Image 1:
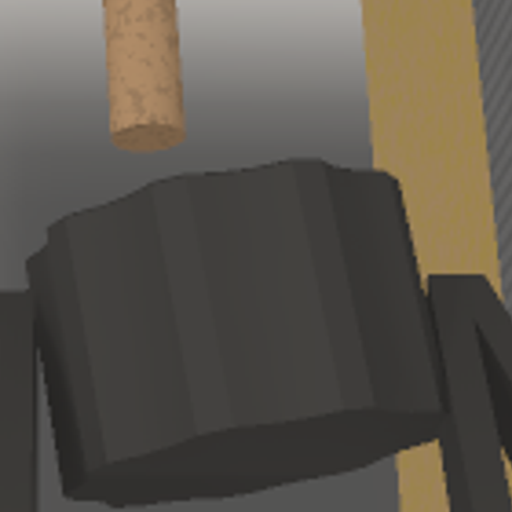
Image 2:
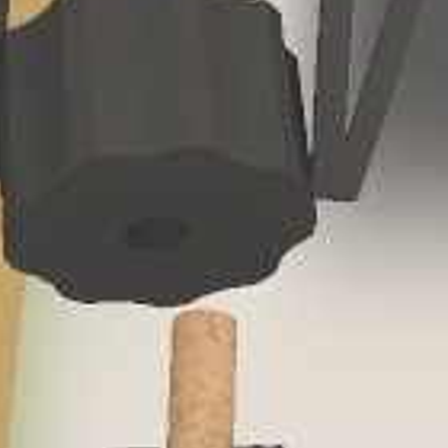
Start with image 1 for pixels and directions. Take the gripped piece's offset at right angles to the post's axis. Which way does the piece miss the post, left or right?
right

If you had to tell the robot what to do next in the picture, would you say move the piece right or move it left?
I'd say move it left.

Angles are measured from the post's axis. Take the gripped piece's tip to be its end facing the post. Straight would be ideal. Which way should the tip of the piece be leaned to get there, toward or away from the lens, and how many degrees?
Away from the lens, 3°

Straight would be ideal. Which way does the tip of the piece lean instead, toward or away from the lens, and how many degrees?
Toward the lens, 3°

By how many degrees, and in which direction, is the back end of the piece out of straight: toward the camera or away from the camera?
3°, away from the camera

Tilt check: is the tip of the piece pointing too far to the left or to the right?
left

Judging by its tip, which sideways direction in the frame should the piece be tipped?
Right

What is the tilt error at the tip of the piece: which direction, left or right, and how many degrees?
Left, 6°

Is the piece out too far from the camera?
No

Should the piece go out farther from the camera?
Yes

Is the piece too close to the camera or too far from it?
Too close
